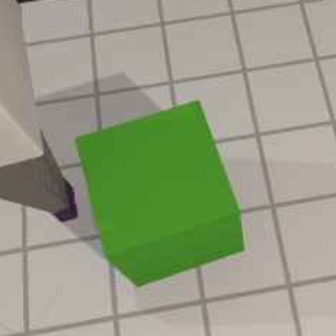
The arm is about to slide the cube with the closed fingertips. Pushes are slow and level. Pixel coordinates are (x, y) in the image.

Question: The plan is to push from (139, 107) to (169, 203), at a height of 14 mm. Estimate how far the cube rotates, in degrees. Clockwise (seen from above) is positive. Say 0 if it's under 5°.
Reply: 0
